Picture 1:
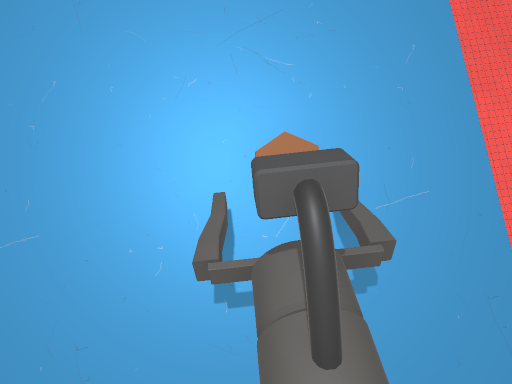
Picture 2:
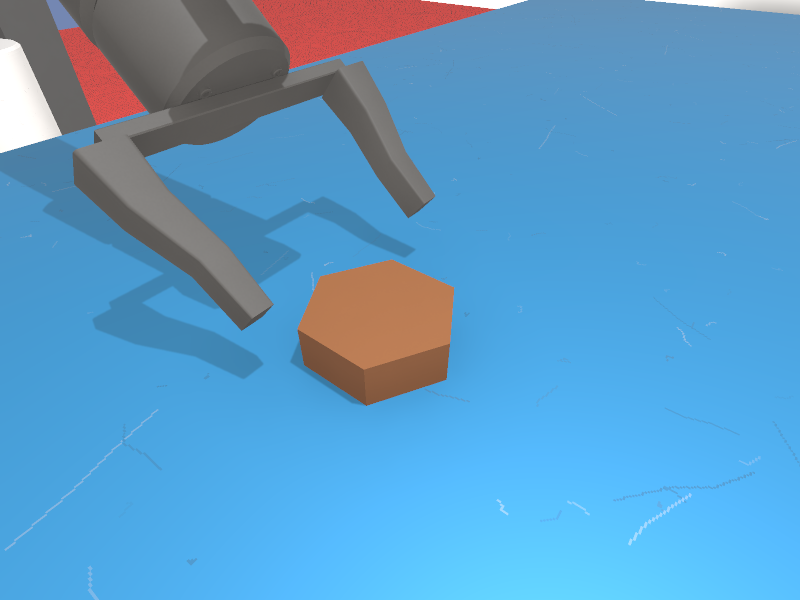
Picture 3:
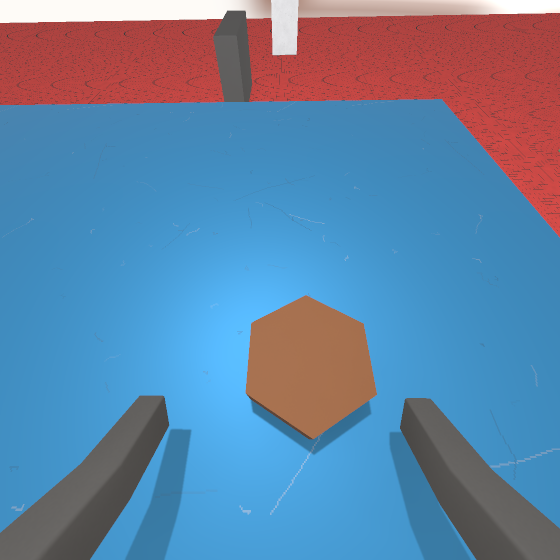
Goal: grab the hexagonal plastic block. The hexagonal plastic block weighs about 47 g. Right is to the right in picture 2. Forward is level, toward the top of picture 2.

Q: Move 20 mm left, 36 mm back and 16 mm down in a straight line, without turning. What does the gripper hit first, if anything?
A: The hexagonal plastic block
